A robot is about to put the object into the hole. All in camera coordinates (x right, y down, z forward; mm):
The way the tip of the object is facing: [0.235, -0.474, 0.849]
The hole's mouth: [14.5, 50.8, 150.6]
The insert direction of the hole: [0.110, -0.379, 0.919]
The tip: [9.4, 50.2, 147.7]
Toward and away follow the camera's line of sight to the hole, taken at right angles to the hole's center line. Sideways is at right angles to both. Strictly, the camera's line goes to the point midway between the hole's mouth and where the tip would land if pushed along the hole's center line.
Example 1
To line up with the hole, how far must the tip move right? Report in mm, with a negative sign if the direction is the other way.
4.8

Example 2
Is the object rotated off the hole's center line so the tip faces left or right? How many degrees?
right, 7°

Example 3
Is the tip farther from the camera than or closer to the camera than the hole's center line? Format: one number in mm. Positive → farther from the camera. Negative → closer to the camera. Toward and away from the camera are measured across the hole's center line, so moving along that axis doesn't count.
-1.7

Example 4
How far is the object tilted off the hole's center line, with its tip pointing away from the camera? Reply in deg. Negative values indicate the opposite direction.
-7
